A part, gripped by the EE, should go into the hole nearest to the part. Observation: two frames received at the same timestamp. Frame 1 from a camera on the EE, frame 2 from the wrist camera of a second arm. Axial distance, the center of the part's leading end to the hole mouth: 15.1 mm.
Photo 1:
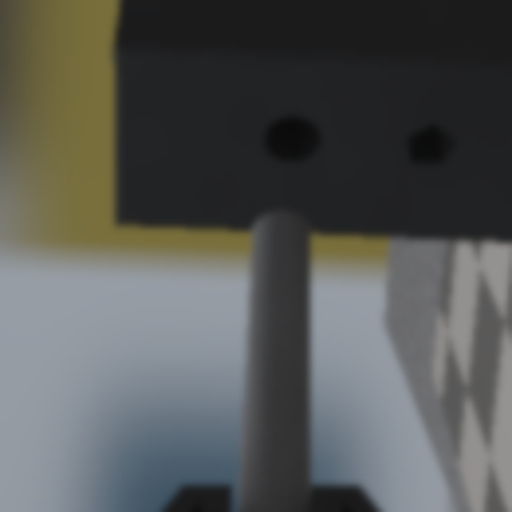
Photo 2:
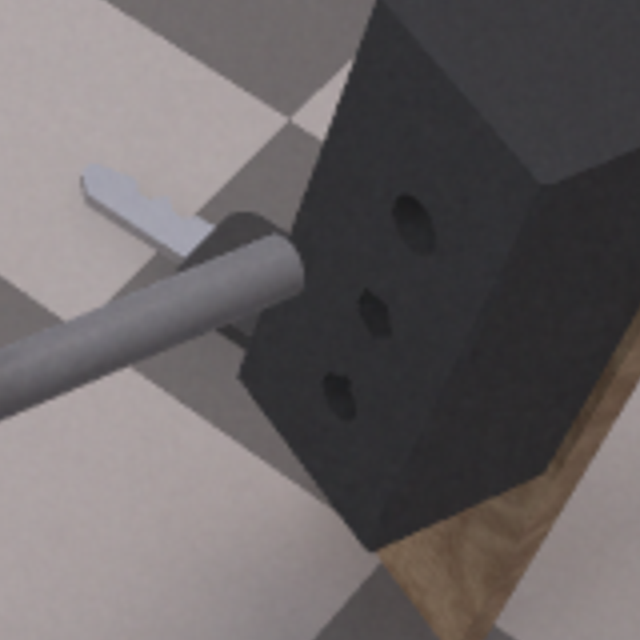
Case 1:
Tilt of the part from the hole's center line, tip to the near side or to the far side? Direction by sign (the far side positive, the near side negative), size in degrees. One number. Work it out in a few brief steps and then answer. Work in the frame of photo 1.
If it were straight, the part would be seen about 42° from end-on
It's seen about 41° from end-on
Its tail end leans 42 - 41 = 1° to the near side, so its tip points to the far side
Final answer: 1
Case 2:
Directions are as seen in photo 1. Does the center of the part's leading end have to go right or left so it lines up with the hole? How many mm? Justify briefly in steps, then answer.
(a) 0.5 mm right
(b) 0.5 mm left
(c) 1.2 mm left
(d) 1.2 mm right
Tip at x=282, y=234, hole at x=292, y=139
Gap along the axis ≈ 15.1 mm
Pushed straight in, it lands at x=281, y=145
Its miss has a component of 10.9 px left
Scale that way ≈ 8.77 px/mm
Offset = 10.9 / 8.77 = 1.2 mm
Final answer: d
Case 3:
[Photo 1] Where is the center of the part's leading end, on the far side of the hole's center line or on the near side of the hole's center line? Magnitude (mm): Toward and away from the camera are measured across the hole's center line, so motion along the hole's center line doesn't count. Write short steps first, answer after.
Photo 1: tip at x=282, y=234, hole at x=292, y=139
Photo 2: tip at x=284, y=264, hole at x=414, y=225
Let g be the gap along the axis, d the offset away from photo 1's camera, and s the offset to the right in photo 1
s ≈ -1.2 mm
In photo 1 it looks 10.0 mm out along the axis: 0.62 g + 0.79 d = 10.0
In photo 2 it looks -1.4 mm across the axis (down is positive): -0.86 d + 0.51 s = -1.4
Solving: g = 15.0 mm, d = 0.9 mm
Final answer: far side, 0.9 mm
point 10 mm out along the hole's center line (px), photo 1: x=293, y=196
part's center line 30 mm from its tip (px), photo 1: x=275, y=457
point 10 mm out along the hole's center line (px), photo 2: x=330, y=260
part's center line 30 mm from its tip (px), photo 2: x=23, y=375
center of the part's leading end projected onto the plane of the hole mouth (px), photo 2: x=411, y=211
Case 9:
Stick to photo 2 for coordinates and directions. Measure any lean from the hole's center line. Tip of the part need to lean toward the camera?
Yes
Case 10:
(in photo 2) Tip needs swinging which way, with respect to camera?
Toward the camera.
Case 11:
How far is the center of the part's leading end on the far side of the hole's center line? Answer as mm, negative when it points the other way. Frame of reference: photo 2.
-0.6
